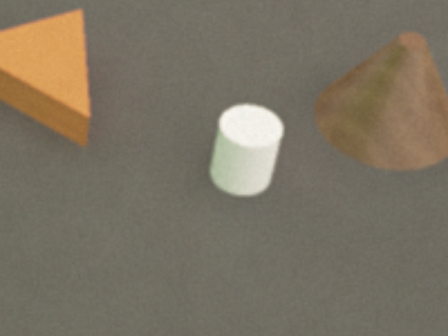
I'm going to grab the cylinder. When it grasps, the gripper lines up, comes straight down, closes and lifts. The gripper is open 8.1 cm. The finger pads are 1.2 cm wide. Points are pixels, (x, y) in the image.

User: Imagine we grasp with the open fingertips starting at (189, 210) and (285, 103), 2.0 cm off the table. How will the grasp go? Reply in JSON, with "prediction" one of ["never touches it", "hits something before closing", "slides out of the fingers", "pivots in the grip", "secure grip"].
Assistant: {"prediction": "secure grip"}
